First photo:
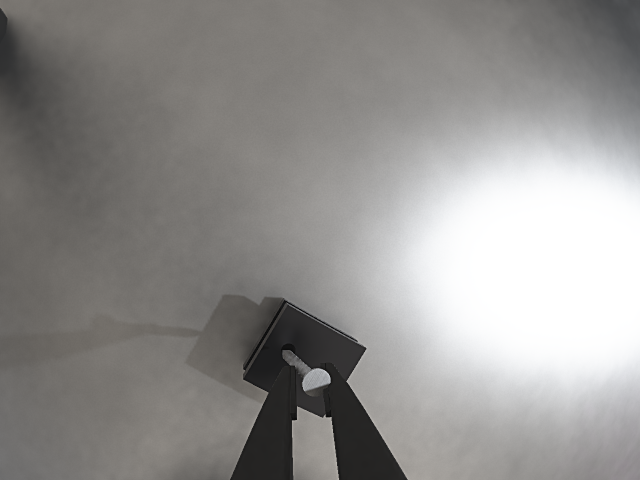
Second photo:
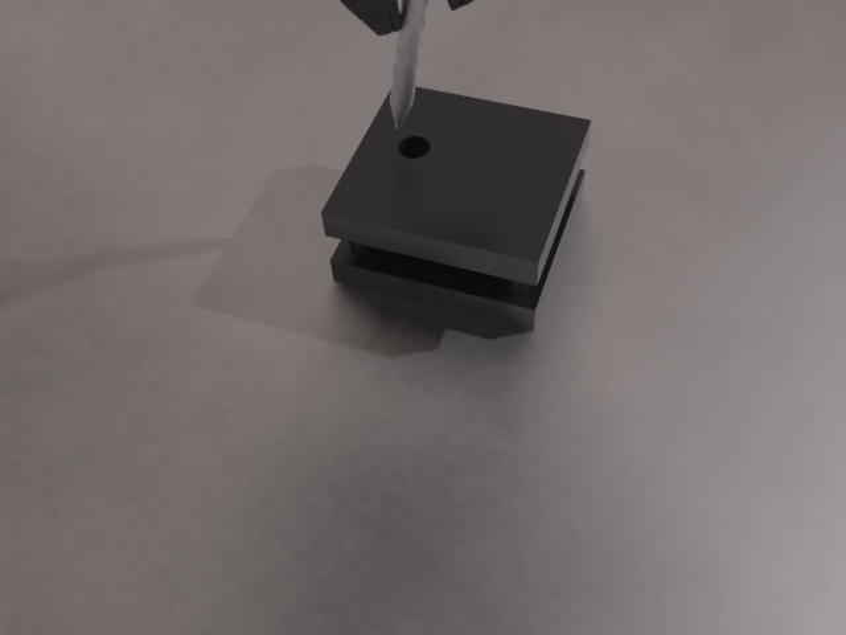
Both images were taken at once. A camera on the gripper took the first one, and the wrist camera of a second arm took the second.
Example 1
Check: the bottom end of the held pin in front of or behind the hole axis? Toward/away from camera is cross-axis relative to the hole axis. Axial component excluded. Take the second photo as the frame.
Behind
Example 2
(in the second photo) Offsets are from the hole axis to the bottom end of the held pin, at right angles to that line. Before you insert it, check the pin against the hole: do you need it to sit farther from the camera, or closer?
Closer
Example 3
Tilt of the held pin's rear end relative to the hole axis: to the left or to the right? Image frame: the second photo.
Right
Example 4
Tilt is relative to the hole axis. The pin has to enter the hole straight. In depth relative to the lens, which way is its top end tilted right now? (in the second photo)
Away from the lens
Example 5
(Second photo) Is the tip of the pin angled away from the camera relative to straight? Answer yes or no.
no
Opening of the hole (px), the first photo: (288, 350)
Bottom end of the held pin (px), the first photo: (283, 350)
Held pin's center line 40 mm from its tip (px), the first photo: (311, 377)
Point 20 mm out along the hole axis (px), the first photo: (293, 362)
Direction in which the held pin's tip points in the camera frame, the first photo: [-0.37, 0.01, 0.93]
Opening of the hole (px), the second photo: (413, 147)
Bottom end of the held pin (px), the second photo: (397, 129)
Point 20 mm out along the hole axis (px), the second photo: (408, 76)
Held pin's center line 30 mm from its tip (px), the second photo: (413, 12)
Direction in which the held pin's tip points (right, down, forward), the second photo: [-0.12, 0.64, 0.76]
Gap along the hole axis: 5 mm
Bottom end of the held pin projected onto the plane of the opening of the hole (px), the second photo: (399, 145)
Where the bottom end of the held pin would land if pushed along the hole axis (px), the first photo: (282, 348)
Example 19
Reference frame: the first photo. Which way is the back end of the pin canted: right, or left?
It's canted right.
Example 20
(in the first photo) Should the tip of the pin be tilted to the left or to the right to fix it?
The tip should be tilted to the right.
